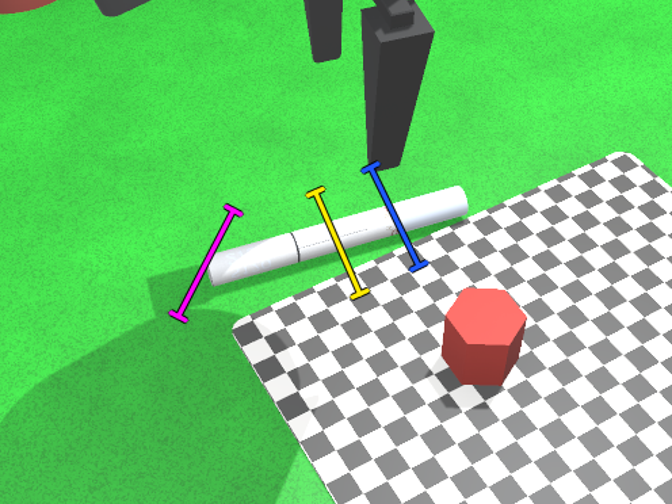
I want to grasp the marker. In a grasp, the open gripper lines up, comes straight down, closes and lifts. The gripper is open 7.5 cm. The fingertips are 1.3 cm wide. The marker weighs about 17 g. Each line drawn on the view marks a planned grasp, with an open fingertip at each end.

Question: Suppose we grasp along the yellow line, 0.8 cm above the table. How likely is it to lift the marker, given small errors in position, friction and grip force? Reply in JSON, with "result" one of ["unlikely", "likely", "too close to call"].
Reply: {"result": "likely"}
